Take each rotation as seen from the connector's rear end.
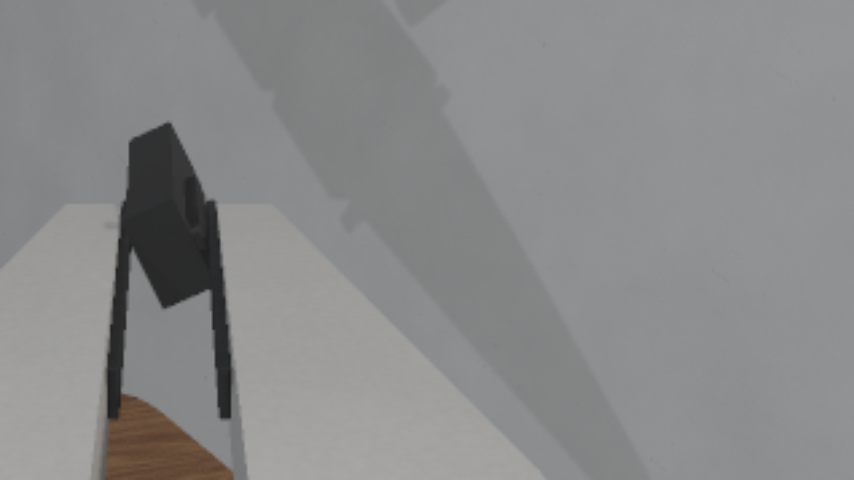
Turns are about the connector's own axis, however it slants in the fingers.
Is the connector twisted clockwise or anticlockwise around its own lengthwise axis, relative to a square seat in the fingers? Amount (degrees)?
anticlockwise, 25°
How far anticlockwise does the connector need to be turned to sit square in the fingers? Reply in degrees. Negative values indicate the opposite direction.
-25
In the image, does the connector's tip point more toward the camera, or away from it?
away
